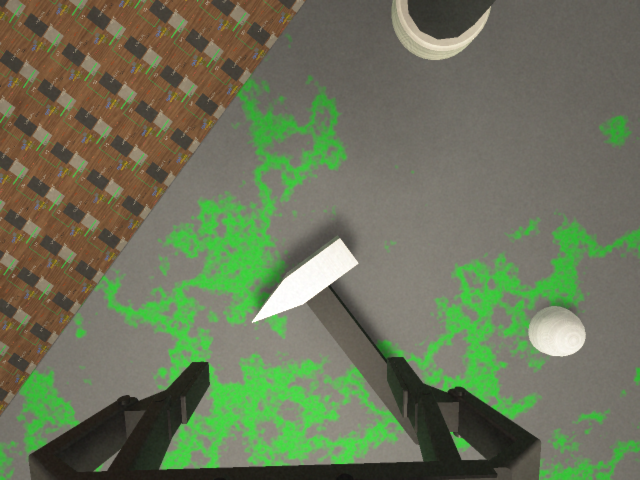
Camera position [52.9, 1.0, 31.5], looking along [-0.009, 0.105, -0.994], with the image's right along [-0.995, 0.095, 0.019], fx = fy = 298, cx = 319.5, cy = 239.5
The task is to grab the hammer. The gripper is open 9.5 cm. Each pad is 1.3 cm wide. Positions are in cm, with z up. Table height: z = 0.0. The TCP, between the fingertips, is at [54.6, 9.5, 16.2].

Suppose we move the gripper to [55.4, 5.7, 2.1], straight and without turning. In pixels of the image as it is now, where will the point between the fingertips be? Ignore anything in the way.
[294, 258]

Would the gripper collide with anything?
Yes.

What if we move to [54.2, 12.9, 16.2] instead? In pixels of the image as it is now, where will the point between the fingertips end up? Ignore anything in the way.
[311, 429]

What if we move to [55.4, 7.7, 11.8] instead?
[287, 312]
